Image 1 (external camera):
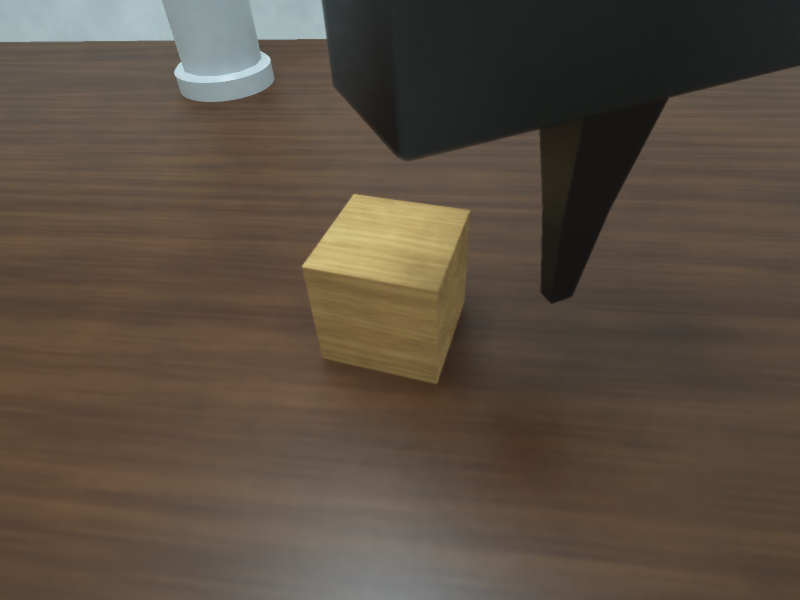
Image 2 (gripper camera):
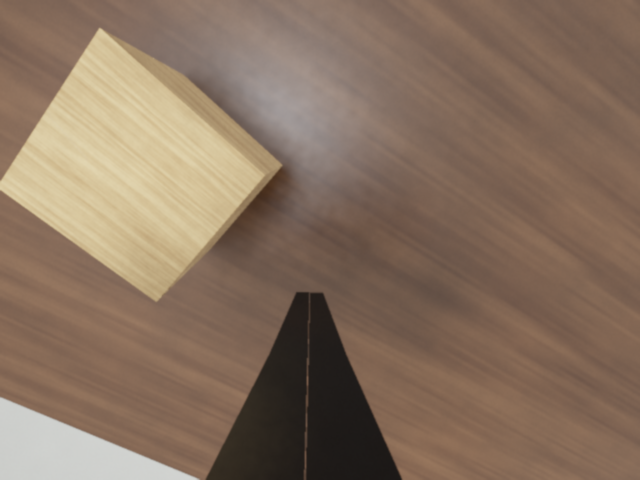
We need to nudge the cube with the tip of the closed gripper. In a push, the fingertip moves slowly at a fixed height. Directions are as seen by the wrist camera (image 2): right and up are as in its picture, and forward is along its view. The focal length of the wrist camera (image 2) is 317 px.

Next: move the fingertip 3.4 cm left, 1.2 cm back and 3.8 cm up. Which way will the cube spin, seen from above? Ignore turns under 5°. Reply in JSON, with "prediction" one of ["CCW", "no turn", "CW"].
{"prediction": "CCW"}

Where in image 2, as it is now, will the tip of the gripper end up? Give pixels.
(210, 196)
